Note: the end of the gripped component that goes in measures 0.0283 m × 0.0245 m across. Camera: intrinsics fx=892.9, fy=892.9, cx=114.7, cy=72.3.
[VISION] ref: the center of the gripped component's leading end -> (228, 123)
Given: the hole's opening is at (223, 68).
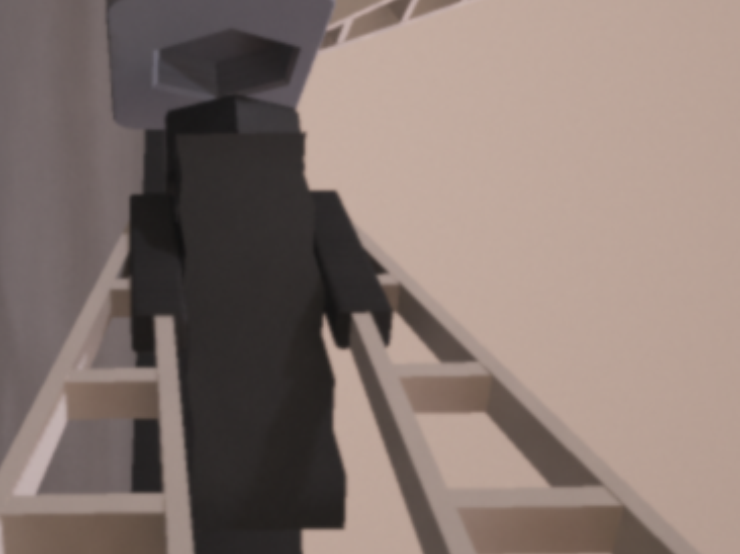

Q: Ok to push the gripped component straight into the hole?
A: Yes. It's lined up and straight, so guide it straight in.

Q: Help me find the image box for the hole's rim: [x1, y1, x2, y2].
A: [157, 33, 294, 99]

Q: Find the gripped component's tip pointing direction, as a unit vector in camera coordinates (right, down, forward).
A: [-0.01, -0.89, 0.45]

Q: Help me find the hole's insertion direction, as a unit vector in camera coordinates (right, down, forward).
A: [-0.01, -0.89, 0.45]

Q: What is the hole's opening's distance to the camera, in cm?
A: 17.7 cm

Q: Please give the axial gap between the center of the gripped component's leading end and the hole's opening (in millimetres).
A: 11.8

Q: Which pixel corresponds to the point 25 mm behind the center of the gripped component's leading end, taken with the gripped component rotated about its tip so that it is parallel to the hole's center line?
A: (237, 252)

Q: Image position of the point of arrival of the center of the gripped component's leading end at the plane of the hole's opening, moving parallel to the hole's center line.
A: (223, 68)
